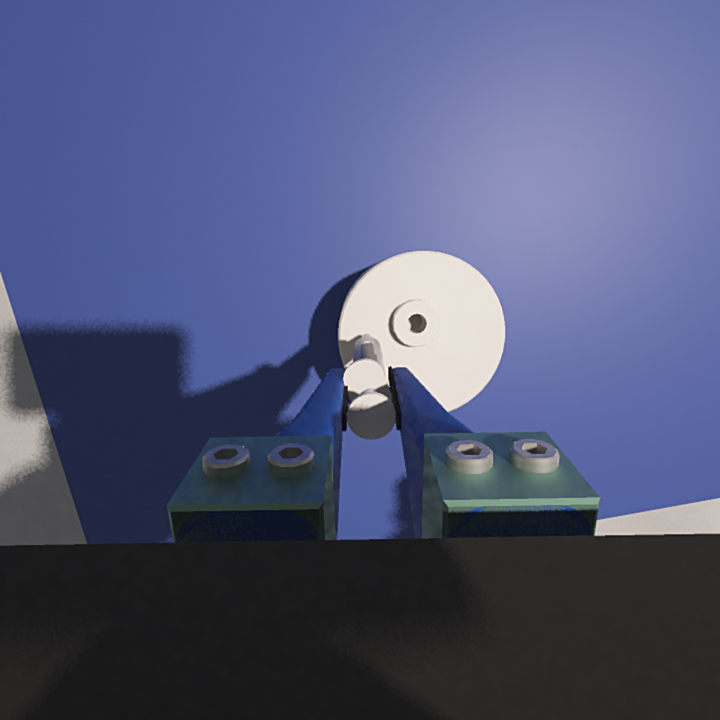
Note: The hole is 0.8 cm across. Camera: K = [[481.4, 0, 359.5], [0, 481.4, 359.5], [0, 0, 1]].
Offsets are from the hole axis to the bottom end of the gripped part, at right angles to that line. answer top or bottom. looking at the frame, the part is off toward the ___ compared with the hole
bottom
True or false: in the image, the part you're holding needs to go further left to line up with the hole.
False
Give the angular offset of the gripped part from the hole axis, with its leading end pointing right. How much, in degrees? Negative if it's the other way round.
1
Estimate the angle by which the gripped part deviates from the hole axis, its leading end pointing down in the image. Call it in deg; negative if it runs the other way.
-7
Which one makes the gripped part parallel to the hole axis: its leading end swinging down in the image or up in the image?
Down
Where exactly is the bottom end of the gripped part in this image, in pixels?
(366, 338)
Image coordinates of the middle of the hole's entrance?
(416, 323)
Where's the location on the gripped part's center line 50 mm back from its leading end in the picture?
(369, 382)
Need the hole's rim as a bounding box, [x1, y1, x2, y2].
[406, 313, 426, 333]
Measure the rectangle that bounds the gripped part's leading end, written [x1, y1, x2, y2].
[361, 333, 371, 343]
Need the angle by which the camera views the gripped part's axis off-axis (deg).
15°
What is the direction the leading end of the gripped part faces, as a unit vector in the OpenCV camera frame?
[0.00, -0.30, 0.95]
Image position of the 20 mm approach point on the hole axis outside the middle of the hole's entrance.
(424, 329)
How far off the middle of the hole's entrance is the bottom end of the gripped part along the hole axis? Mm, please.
Unclear when looking along the axis: about 0 to 15 mm. A side view would help.
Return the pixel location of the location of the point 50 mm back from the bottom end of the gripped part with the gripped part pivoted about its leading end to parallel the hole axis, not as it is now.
(372, 362)
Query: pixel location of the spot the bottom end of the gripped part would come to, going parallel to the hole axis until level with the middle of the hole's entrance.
(366, 338)
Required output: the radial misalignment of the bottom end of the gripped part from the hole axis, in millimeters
20.7 mm
